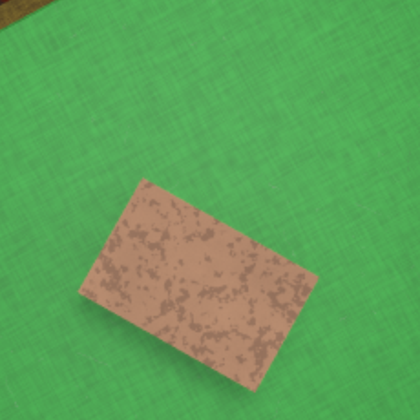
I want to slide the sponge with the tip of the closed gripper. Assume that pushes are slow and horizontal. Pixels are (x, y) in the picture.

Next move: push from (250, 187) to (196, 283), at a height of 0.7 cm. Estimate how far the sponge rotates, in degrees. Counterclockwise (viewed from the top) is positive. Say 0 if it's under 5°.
0
